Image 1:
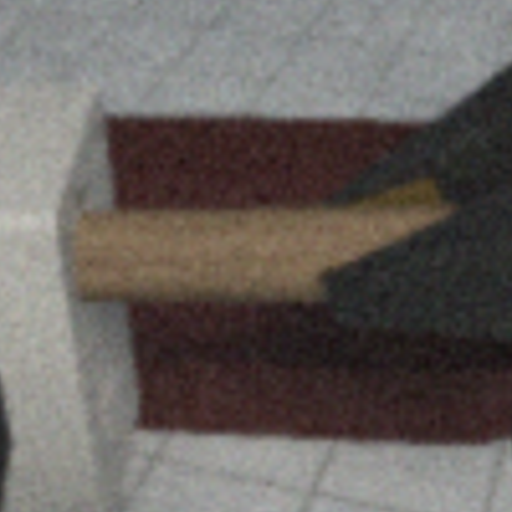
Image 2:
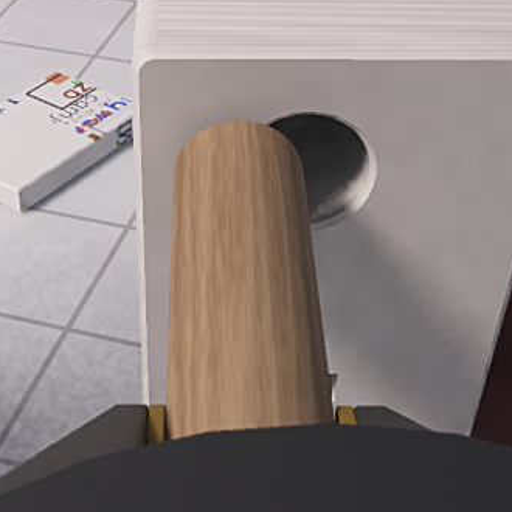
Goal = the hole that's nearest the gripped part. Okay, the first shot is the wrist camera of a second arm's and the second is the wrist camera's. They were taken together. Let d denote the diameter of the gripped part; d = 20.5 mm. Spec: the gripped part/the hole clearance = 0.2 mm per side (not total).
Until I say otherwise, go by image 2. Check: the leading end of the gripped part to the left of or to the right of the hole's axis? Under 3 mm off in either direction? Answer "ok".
left

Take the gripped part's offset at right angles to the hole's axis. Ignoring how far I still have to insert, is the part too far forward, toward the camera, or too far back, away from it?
It's too far forward.

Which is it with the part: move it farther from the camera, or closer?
Move it farther from the camera, 1.7 mm.

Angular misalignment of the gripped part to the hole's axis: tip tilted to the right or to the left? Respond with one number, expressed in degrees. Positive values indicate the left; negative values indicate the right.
0.0

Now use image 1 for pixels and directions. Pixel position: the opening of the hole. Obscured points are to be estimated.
[84, 232]

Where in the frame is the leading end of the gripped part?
[82, 256]

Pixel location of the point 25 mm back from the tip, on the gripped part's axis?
[193, 255]

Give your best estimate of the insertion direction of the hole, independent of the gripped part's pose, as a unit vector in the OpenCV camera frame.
[-1.00, 0.01, 0.06]

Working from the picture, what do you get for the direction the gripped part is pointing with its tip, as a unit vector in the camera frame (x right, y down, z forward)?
[-1.00, 0.01, 0.06]

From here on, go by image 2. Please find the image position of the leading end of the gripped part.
[237, 177]

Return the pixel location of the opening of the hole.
[304, 175]

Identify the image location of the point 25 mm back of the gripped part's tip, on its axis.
[242, 278]

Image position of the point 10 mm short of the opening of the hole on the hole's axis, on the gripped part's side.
[308, 212]

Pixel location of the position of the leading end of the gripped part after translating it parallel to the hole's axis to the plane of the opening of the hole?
[237, 173]

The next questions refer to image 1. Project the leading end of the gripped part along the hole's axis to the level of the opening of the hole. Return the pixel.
[77, 257]

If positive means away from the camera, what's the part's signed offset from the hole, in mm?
-9.0 mm

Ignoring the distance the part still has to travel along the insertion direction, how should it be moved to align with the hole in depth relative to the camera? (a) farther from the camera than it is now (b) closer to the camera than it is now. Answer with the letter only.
a
